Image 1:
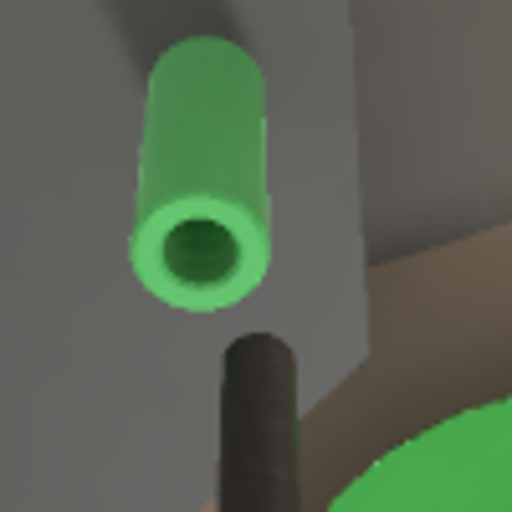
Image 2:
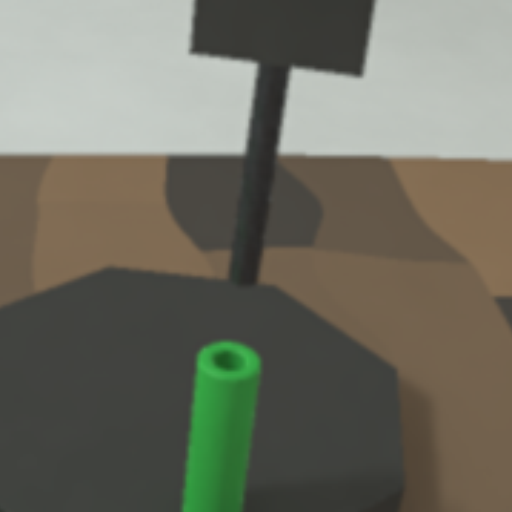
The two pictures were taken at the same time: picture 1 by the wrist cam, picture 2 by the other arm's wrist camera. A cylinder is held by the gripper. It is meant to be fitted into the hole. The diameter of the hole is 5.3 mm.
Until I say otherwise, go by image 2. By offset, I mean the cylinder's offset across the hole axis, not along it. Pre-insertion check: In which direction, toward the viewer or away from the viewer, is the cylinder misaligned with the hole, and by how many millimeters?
Toward the viewer, 3.9 mm
